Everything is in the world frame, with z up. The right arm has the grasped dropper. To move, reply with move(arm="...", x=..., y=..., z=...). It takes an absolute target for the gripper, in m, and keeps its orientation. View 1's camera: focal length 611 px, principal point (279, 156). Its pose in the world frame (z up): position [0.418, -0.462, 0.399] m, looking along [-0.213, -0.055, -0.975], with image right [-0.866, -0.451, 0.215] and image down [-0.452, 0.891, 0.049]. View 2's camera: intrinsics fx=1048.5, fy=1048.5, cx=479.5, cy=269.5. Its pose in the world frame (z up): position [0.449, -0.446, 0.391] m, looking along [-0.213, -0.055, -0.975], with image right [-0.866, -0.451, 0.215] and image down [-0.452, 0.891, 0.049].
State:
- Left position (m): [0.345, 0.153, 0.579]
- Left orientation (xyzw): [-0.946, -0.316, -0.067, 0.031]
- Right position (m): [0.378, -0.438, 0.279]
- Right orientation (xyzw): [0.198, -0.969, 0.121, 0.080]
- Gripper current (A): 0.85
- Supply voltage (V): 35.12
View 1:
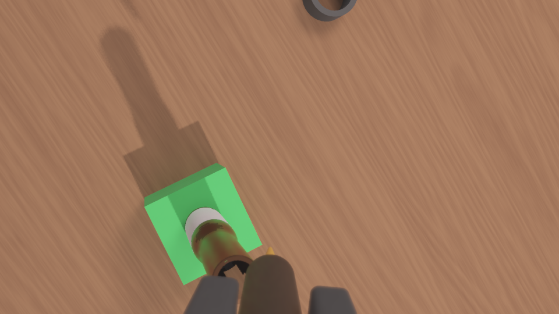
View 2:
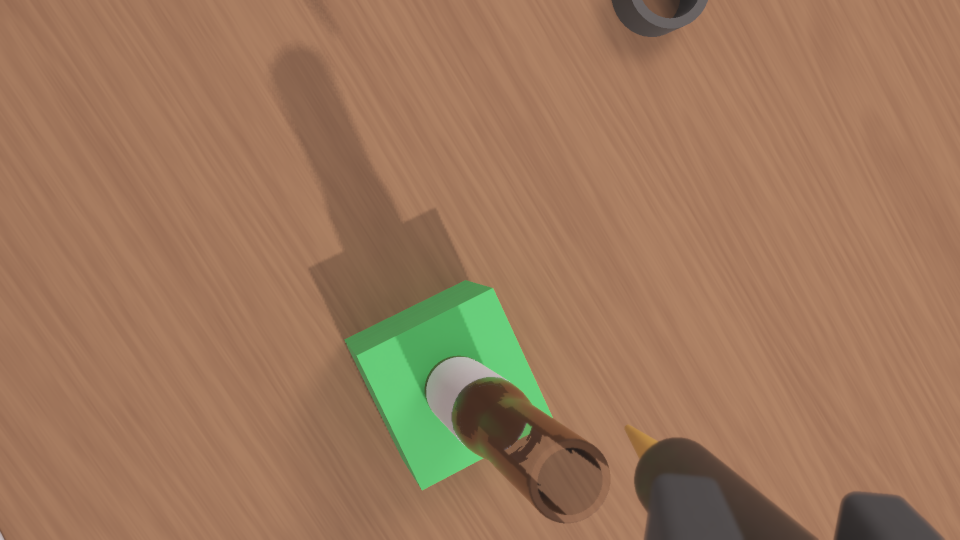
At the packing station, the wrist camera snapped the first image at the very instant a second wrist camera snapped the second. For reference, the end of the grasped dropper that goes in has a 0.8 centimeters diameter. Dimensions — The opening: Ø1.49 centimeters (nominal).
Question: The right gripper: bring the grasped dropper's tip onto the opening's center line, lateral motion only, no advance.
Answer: move(arm="right", x=0.383, y=-0.422, z=0.279)

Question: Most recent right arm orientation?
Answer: [0.198, -0.969, 0.121, 0.080]

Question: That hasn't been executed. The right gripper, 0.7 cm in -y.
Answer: move(arm="right", x=0.378, y=-0.445, z=0.279)
